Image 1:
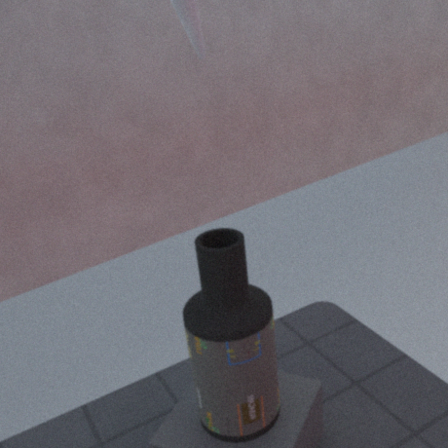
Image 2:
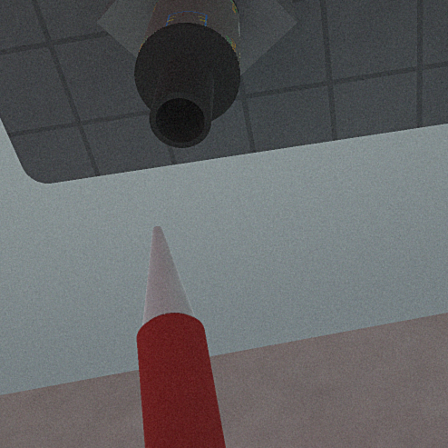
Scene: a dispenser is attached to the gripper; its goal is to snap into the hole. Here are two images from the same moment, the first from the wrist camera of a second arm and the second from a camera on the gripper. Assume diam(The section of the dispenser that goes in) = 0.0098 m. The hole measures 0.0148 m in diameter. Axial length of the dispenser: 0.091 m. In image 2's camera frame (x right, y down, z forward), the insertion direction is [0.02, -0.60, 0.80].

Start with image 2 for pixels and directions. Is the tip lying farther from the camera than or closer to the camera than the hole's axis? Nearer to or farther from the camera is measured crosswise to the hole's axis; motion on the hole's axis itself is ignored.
Closer
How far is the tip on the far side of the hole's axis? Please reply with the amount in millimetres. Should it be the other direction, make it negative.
-9.9
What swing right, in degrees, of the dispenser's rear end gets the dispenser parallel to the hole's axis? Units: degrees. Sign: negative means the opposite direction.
-12
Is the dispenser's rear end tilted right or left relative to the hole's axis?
Right
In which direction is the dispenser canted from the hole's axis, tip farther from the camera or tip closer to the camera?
Closer
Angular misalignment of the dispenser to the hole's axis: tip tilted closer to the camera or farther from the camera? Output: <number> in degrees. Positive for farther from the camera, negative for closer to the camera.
-4
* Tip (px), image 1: [203, 58]
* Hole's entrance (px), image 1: [219, 239]
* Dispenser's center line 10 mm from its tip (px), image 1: [192, 24]
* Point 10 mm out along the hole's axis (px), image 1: [216, 214]
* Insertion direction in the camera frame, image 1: [0.06, 0.89, 0.45]
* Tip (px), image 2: [157, 229]
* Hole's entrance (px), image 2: [180, 120]
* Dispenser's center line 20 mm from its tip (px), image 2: [167, 306]
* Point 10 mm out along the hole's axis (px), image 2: [177, 137]
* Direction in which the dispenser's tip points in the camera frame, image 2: [-0.17, -0.68, 0.72]
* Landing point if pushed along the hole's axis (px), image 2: [182, 90]
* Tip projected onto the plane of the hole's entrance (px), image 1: [225, 251]
